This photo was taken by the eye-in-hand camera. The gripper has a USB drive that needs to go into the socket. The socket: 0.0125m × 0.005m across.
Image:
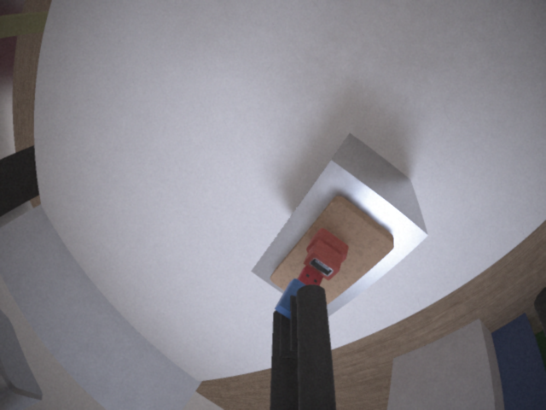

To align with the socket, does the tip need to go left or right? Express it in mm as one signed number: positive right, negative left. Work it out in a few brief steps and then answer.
Tip at [313, 272], socket at [321, 267]
Gap along the axis ≈ 2.5 mm
Pushed straight in, it lands at [314, 269]
Its miss has a component of 5.3 px left
Scale that way ≈ 1.77 px/mm
Offset = 5.3 / 1.77 = 3.0 mm
Answer: 3.0
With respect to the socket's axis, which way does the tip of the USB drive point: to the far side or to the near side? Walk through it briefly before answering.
Tip at [313, 272]
10 mm back along its center line: [306, 285]
If it were straight, that would be at [308, 284]
The difference has a component of 2.5 px to the far side
At about 1.29 px/mm, that's 2.5 / 1.29 = 1.9 mm
Its tail end leans asin(1.9 / 10) = 11° that way, so its tip points to the near side
Answer: Near side
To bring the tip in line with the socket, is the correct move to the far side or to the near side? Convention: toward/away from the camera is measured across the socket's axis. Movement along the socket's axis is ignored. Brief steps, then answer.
Tip at [313, 272], socket at [321, 267]
Gap along the axis ≈ 2.5 mm
Pushed straight in, it lands at [314, 269]
Its miss has a component of 4.6 px to the far side
Scale that way ≈ 1.32 px/mm
Offset = 4.6 / 1.32 = 3.5 mm
Answer: Near side
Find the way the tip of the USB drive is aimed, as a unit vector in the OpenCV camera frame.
[0.44, -0.55, 0.72]
